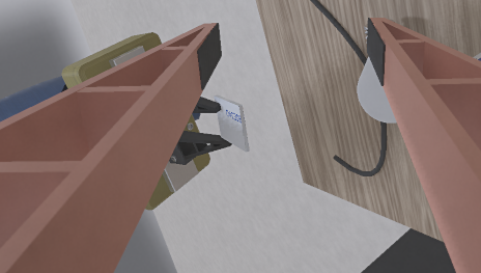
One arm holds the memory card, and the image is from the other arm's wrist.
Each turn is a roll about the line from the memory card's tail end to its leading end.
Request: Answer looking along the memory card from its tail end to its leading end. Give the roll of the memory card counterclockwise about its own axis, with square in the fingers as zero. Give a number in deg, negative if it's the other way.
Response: 12
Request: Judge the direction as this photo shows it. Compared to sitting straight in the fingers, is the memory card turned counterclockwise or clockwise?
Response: Clockwise
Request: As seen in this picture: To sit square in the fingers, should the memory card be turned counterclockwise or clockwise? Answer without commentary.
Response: Counterclockwise
